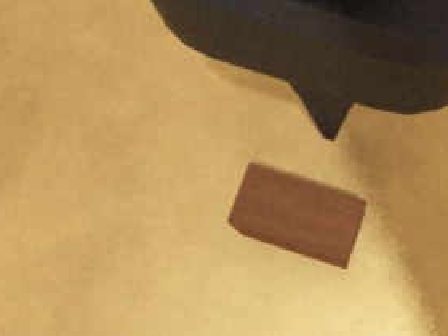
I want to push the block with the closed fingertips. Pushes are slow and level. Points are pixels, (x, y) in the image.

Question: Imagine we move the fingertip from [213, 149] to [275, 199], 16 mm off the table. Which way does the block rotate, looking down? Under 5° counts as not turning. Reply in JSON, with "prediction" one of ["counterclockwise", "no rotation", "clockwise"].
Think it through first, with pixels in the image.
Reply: In the image, it goes mostly right.
The center of mass is at [300, 219].
The push's line passes through the center of mass.
Pushing right, through the center of mass, slides it with almost no turn.
Answer: {"prediction": "no rotation"}
